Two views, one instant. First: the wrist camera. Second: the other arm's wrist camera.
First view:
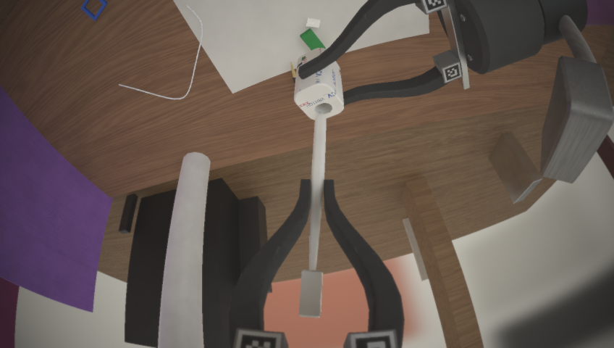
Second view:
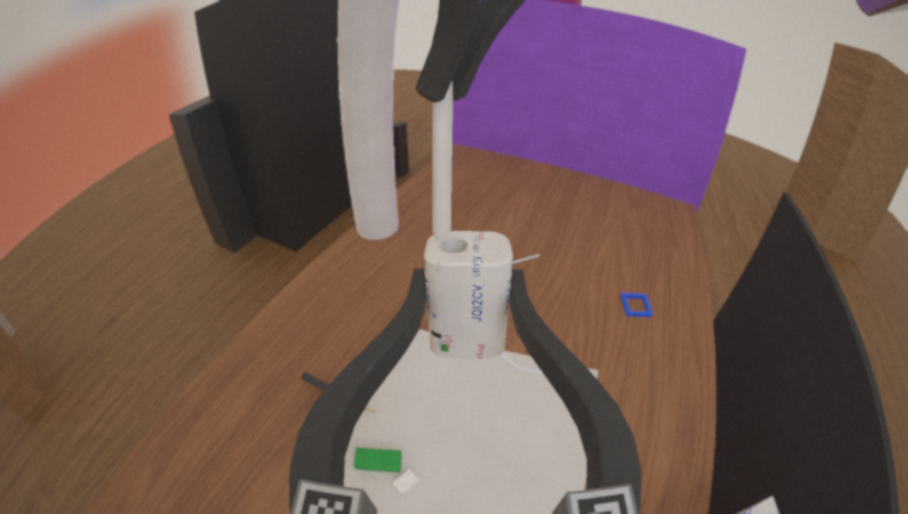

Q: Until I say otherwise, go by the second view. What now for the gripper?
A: Tilt the held handle's tail end 2.1° towards the camera, pivoting on its leading end. Twist it 23.2° counterclockwise, as seen from its tail end. Shift the held handle 4.8 mm right and 5.5 mm towards the camera. Then guide it straight in.

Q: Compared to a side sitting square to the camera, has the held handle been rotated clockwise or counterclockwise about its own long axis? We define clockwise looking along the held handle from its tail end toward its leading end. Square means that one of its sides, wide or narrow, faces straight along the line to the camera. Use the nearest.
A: Clockwise
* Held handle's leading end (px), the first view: [320, 115]
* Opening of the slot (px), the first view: [323, 108]
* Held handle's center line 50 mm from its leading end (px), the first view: [317, 174]
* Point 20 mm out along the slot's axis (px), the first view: [323, 130]
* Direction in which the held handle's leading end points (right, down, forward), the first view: [0.06, -0.88, 0.48]
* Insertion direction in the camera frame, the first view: [0.01, -0.88, 0.48]
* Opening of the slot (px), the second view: [454, 245]
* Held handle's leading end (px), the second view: [441, 239]
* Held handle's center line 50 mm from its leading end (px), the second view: [442, 113]
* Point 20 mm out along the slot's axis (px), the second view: [453, 197]
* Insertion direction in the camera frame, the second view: [0.00, 0.88, 0.48]
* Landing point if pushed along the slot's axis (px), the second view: [441, 239]
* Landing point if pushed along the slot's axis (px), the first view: [320, 115]

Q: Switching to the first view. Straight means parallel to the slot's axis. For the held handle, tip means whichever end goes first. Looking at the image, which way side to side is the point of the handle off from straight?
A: Right

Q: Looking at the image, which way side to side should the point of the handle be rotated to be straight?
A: Left
